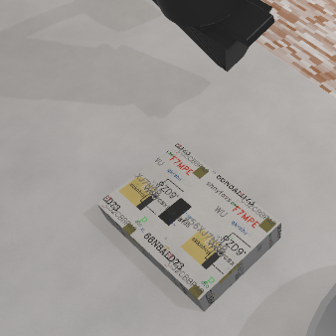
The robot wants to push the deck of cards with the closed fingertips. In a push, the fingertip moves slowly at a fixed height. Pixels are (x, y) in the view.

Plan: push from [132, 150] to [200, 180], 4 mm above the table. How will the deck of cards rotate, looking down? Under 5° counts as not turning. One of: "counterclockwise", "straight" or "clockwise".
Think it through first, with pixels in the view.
In the view, it goes mostly right.
The center of mass is at [190, 221]. Projected to the push's height, it's at [191, 225].
The push's line passes above the center of mass.
Pushing right, above the center of mass, turns it clockwise.
Answer: clockwise
